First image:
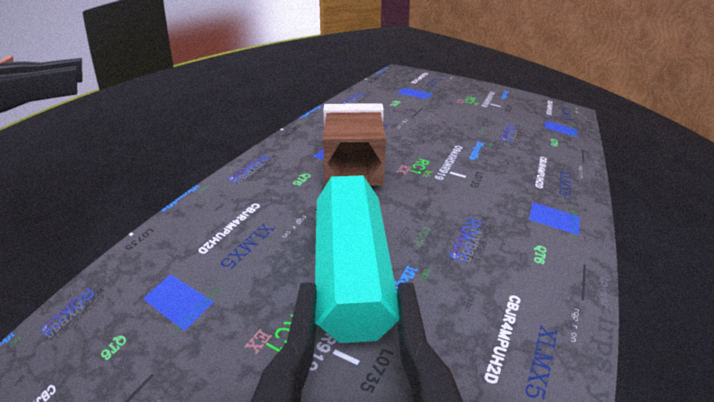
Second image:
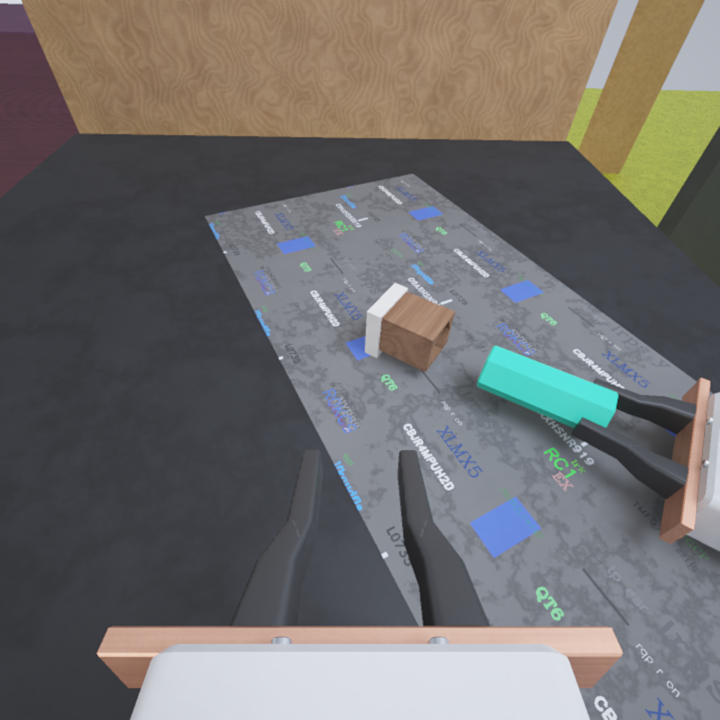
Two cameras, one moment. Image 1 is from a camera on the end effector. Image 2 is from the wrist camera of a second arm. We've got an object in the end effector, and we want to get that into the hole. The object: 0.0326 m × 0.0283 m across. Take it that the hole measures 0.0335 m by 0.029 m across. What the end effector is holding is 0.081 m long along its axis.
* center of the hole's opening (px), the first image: (354, 163)
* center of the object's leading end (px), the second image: (484, 366)
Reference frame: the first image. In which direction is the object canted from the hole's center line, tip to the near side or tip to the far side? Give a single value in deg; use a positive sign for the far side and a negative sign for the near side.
0
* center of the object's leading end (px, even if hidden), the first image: (347, 197)
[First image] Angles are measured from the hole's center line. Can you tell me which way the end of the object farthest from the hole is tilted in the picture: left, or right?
Right
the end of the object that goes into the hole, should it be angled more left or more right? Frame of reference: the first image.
right
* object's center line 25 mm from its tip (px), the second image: (520, 380)
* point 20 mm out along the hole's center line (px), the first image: (355, 180)
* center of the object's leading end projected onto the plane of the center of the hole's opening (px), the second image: (438, 345)
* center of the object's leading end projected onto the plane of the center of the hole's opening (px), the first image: (347, 162)
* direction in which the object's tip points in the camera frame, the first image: [-0.07, -0.59, 0.80]
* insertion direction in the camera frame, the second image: [-0.84, -0.42, 0.35]
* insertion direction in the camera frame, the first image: [-0.02, -0.59, 0.81]
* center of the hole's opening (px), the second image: (440, 341)
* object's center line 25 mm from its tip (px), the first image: (350, 227)
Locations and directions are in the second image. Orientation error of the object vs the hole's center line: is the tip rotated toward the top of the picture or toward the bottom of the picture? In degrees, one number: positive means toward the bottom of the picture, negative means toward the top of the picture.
+2
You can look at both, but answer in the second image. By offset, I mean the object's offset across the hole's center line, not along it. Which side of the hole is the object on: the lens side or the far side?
the lens side
